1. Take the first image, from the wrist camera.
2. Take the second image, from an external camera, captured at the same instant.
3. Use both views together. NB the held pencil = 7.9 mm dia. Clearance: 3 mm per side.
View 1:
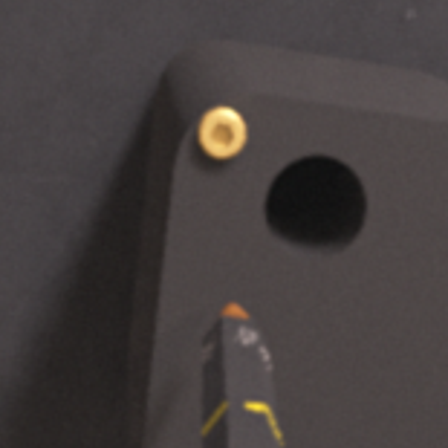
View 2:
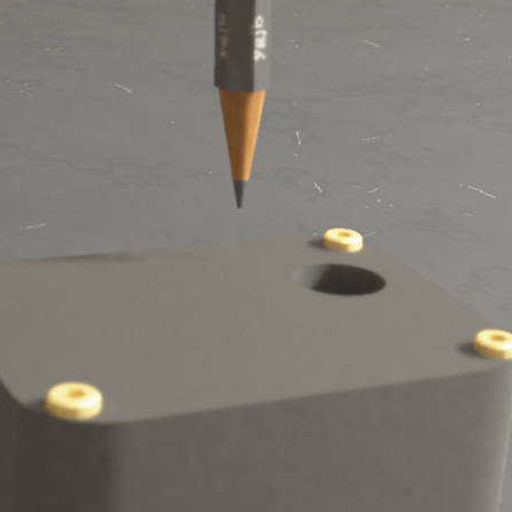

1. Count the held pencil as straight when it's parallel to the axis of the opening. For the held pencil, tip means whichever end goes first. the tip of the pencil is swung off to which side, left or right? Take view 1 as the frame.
right

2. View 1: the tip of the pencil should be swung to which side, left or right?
left

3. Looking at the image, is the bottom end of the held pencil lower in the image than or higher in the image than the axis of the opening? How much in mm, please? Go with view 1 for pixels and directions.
10.1 mm lower

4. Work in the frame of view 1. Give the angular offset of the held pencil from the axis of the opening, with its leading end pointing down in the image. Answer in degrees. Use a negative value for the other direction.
0
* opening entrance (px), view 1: (315, 208)
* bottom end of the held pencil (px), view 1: (231, 303)
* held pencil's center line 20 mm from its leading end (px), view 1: (235, 350)
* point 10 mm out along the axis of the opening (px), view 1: (326, 225)
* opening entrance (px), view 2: (339, 279)
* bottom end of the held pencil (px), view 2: (239, 208)
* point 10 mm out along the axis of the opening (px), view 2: (345, 215)
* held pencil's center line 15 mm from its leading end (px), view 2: (241, 106)
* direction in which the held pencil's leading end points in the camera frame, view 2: [-0.06, 0.92, 0.38]
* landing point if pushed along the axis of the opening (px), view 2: (236, 262)
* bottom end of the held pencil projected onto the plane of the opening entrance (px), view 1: (226, 286)

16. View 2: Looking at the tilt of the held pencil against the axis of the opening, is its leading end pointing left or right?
right

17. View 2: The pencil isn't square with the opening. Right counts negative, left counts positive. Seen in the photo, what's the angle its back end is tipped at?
2°

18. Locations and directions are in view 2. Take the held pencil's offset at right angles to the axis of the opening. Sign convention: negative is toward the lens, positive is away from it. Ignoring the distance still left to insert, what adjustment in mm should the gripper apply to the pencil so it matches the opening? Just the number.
-3.8

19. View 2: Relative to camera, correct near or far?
Near

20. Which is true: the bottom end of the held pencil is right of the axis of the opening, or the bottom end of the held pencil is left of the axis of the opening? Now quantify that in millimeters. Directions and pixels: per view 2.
15.5 mm left

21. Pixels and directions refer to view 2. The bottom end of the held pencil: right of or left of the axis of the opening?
left
